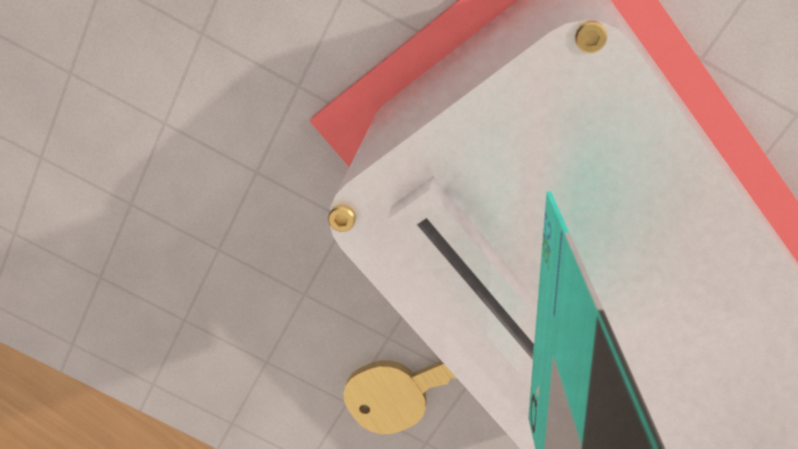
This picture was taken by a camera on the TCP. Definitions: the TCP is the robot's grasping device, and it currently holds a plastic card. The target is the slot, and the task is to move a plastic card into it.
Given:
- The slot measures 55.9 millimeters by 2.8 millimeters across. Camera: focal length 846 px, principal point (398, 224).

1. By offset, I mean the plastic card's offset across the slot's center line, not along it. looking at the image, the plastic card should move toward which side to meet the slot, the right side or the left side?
the left side

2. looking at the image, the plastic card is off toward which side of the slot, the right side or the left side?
the right side

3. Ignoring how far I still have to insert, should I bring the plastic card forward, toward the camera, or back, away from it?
I should bring it back.

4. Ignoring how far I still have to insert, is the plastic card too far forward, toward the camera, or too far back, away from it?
It's too far forward.

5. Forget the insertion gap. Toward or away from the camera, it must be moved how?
Away from the camera

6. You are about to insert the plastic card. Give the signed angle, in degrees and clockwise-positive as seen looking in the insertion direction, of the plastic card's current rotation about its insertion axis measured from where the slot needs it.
+39.7°

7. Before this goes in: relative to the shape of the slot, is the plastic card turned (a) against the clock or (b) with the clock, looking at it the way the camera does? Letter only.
b

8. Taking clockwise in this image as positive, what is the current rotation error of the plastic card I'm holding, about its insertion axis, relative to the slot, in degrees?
+39.7°

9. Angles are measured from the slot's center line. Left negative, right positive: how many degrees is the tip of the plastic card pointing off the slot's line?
-7.7°
